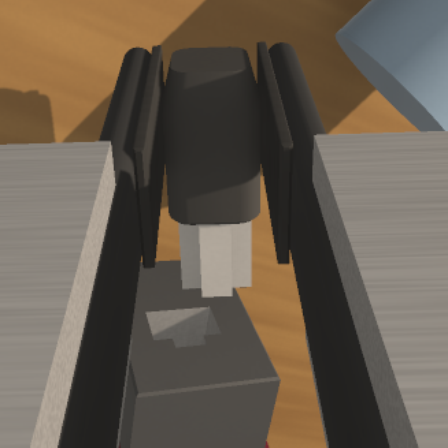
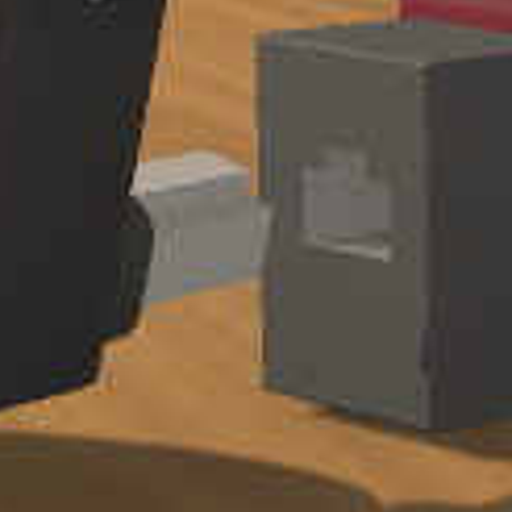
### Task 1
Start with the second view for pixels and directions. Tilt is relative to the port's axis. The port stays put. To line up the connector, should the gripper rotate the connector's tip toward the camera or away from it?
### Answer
Rotate the tip 9° toward the camera.
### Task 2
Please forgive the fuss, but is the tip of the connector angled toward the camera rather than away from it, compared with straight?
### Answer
No
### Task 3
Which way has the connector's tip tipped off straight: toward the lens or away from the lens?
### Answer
Away from the lens, by 9°.
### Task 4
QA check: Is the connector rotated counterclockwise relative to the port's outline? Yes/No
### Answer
No
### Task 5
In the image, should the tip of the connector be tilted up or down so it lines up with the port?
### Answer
down
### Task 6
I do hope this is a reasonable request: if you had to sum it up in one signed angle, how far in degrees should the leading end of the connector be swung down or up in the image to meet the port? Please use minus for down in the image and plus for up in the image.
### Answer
-3°
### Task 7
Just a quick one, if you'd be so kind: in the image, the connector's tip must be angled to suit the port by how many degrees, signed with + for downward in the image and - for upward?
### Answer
+3°
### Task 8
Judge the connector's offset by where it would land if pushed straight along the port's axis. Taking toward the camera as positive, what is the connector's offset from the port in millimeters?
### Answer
-4.5 mm
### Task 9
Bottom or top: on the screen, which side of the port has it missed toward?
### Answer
top
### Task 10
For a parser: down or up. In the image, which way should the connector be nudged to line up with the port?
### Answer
down
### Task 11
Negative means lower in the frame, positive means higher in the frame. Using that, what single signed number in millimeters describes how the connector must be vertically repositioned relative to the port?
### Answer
-1.3 mm
